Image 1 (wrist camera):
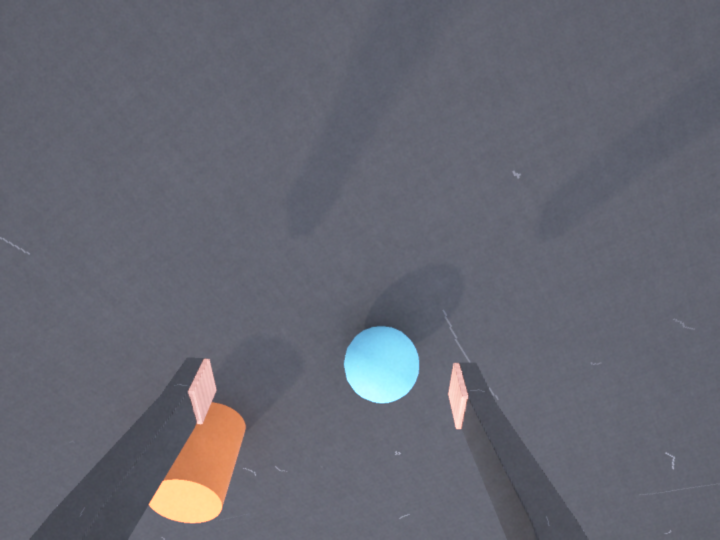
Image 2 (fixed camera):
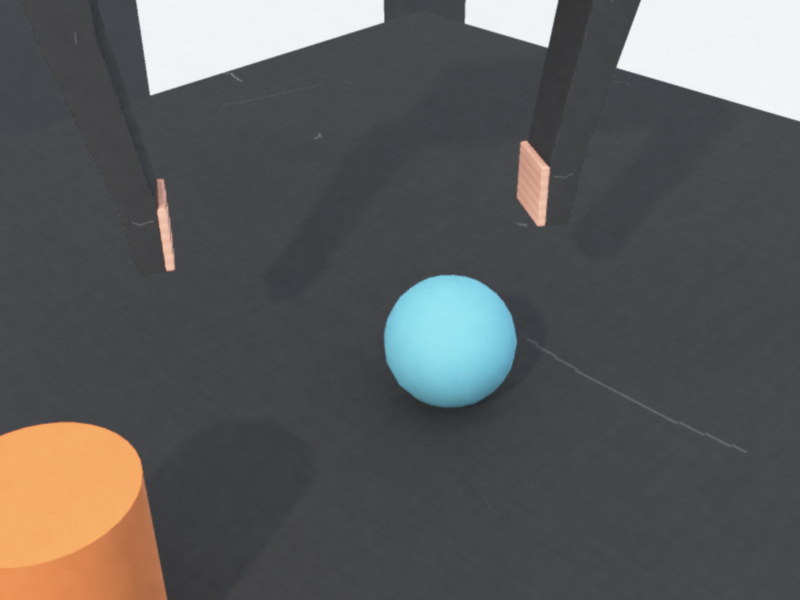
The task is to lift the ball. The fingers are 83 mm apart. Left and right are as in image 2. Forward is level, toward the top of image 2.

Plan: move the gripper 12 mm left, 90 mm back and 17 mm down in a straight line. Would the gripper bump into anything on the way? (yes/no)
yes
